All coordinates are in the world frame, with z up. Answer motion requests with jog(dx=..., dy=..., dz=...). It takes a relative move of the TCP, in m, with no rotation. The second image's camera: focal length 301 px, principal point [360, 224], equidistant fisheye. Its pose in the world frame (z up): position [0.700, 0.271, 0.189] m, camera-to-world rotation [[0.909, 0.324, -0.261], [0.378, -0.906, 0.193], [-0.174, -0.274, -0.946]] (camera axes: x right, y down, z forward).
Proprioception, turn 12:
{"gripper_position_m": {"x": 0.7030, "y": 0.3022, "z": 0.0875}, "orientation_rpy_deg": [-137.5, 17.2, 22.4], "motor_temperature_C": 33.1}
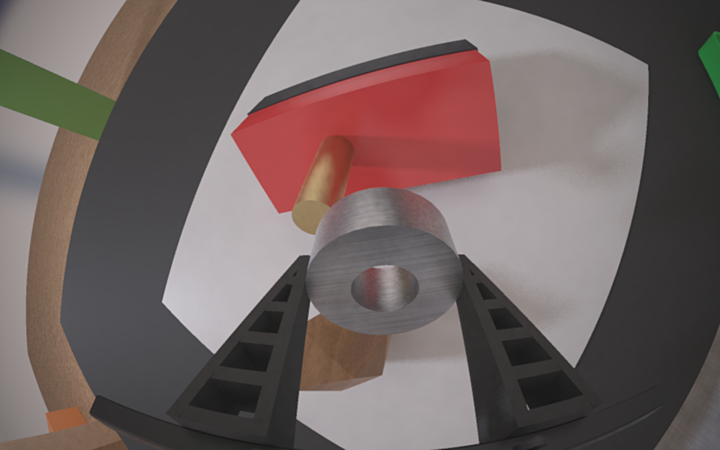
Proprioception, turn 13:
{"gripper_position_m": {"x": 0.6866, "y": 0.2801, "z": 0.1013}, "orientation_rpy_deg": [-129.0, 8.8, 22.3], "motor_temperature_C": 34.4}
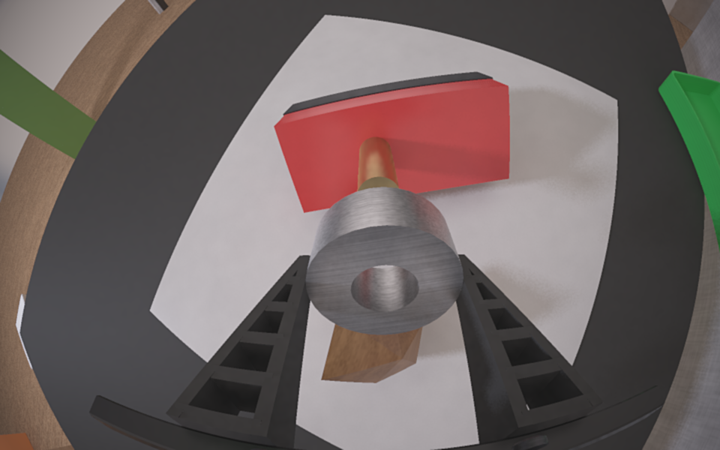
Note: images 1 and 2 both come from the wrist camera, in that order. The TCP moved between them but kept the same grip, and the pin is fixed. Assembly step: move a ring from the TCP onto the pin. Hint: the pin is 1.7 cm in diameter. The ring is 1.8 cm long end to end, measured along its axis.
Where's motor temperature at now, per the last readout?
34.4 C

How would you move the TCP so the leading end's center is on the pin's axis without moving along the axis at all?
jog(dx=-0.0001, dy=-0.0002, dz=-0.0002)

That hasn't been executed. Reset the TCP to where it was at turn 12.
jog(dx=0.0164, dy=0.0221, dz=-0.0138)
